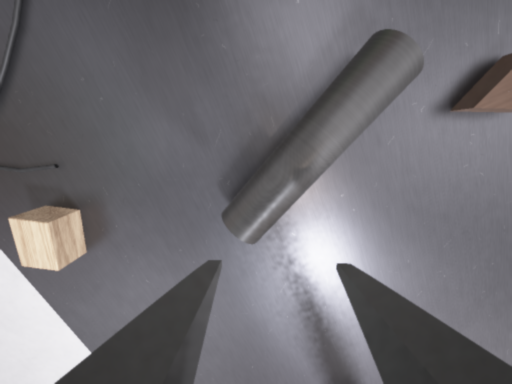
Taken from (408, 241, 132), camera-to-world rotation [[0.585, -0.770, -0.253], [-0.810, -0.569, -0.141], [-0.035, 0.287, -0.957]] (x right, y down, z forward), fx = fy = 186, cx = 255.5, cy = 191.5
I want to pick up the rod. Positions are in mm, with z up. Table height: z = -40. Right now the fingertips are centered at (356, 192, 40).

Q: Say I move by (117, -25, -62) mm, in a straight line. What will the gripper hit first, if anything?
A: The rod

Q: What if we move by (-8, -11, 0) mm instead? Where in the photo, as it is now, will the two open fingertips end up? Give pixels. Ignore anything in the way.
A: (230, 280) and (340, 284)

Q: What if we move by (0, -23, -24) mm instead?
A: (255, 257) and (347, 260)
